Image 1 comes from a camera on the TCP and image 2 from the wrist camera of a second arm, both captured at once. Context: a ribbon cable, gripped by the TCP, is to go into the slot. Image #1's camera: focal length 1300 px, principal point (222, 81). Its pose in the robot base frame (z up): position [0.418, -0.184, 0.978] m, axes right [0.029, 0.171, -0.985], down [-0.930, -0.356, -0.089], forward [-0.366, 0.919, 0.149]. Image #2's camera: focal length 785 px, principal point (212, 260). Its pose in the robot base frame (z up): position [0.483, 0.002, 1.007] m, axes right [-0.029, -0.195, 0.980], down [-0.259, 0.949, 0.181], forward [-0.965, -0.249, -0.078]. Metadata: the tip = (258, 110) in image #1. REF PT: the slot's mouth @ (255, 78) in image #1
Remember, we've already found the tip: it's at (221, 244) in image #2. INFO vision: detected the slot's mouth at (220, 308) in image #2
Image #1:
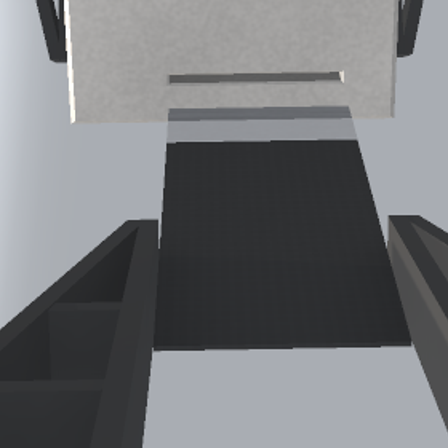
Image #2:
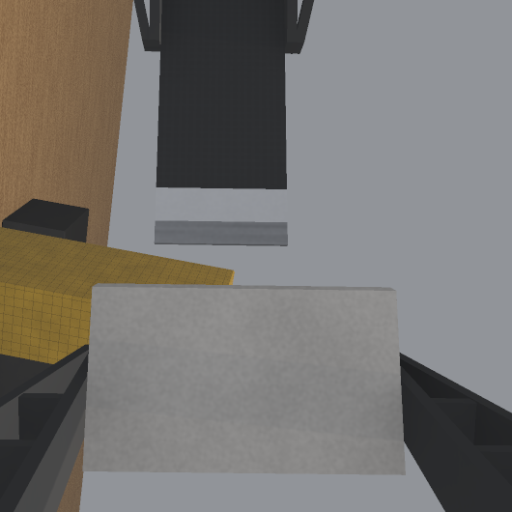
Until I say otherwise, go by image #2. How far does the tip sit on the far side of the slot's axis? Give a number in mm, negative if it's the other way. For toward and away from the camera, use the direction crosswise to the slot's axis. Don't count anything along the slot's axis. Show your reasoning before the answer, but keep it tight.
Image #2: tip at (221, 244), slot at (220, 308)
Image #1: tip at (258, 110), slot at (255, 78)
Let g be the gap along the axis, d the offset away from image #2's camera, and s the offset to the right in image #2
s ≈ 0.0 mm
In image #2 it looks 10.9 mm out along the axis: 0.98 g - 0.2 d = 10.9
In image #1 it looks 4.1 mm out along the axis: 0.37 g + 0.92 d - 0.1 s = 4.1
Solving: g = 11.1 mm, d = 0.0 mm
Answer: 0.0
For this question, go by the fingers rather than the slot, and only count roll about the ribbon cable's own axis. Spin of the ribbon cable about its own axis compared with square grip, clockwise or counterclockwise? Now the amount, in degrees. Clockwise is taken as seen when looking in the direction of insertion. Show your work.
Across its tip, its midline runs from (155, 243) to (286, 245)
Square in the fingers, that would run from (155, 243) to (286, 245)
So it's rolled about 0°
Answer: 0°
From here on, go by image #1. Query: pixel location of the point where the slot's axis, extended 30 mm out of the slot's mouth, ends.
(265, 175)
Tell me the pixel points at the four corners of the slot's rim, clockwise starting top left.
(169, 75), (341, 72), (341, 81), (169, 84)
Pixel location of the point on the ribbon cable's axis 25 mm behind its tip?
(267, 199)
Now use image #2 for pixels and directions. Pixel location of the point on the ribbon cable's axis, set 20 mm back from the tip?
(221, 136)
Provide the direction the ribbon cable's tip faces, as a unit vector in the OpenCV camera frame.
[-0.01, 0.97, -0.26]
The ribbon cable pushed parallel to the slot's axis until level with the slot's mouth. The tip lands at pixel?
(220, 308)
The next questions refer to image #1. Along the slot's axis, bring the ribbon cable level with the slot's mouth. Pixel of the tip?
(255, 78)
